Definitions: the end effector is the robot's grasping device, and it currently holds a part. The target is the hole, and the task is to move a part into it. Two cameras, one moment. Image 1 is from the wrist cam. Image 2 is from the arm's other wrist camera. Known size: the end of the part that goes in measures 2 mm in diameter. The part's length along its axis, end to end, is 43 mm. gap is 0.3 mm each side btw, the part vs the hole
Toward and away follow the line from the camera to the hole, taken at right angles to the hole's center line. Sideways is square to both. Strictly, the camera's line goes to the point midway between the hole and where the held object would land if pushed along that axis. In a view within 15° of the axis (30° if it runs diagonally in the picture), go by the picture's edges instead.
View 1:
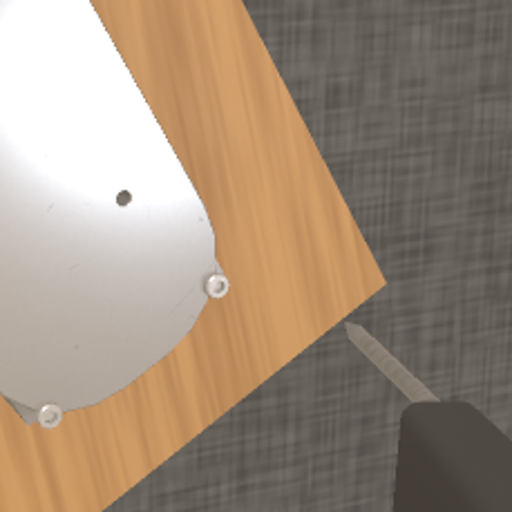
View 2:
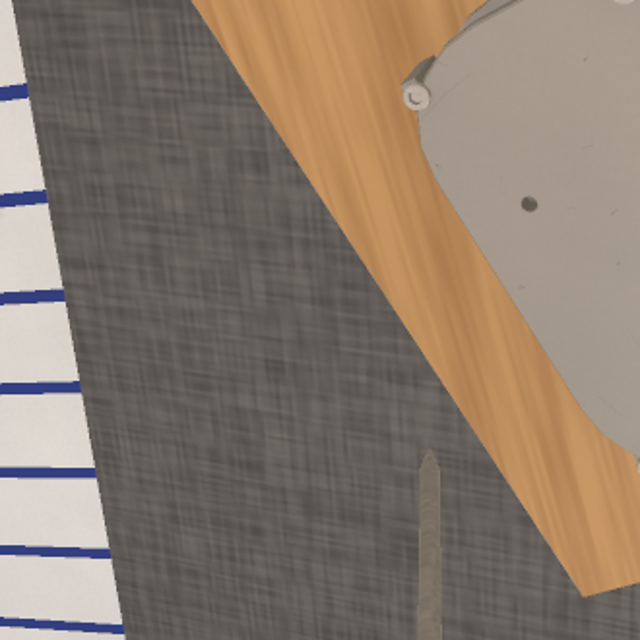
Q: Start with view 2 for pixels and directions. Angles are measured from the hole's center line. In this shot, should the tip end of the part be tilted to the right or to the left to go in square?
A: It should be tilted to the right.
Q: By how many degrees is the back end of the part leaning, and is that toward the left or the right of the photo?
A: 15°, toward the right.
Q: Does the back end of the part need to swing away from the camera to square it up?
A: Yes
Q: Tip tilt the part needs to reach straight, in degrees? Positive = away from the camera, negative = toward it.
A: -5°
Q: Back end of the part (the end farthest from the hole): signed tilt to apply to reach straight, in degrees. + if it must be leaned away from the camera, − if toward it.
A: 5°
